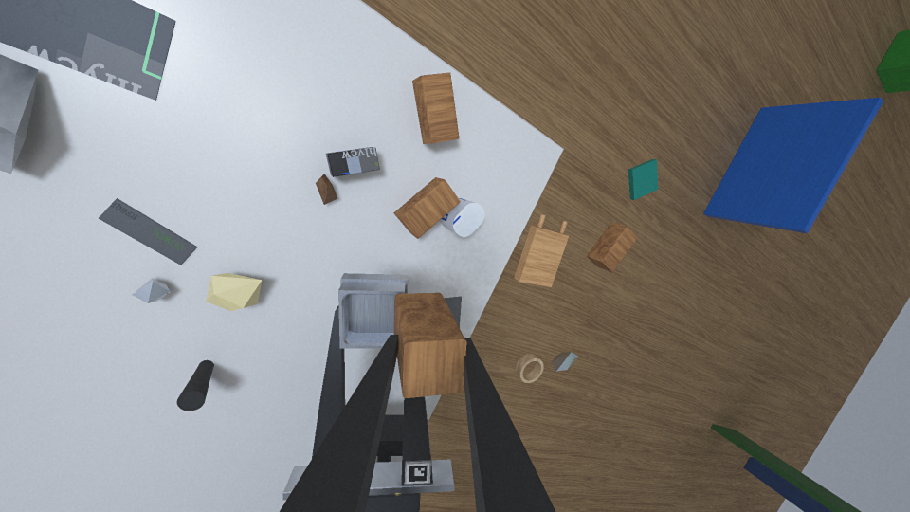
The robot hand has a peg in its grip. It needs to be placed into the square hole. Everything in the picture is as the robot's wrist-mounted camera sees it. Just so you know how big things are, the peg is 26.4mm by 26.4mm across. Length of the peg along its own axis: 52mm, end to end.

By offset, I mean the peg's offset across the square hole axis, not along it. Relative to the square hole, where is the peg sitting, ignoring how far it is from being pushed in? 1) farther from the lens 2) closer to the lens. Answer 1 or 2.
2
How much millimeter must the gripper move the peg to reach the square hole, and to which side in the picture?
25.2 mm to the left
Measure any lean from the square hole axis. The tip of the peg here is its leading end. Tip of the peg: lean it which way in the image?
Right
